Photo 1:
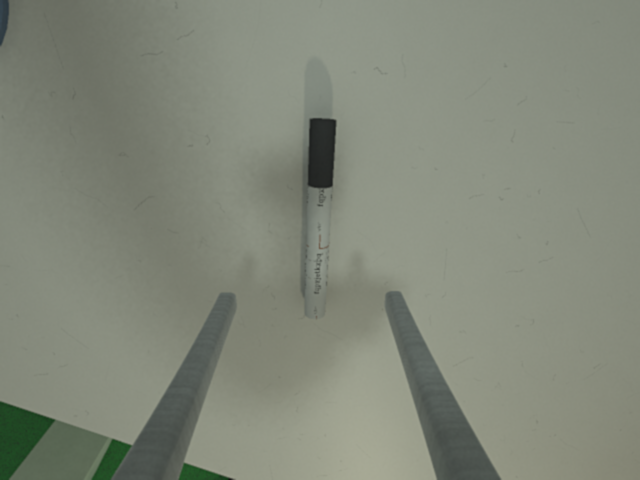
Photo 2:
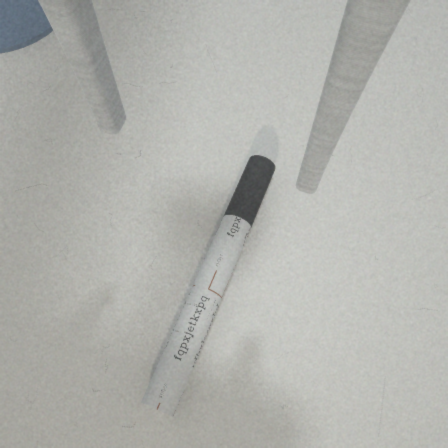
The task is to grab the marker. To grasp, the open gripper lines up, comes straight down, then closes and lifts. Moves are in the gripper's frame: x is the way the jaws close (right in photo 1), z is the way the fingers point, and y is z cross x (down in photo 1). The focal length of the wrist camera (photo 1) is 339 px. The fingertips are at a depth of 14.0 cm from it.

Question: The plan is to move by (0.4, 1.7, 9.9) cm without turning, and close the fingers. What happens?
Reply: It's held firmly, and lifts cleanly.
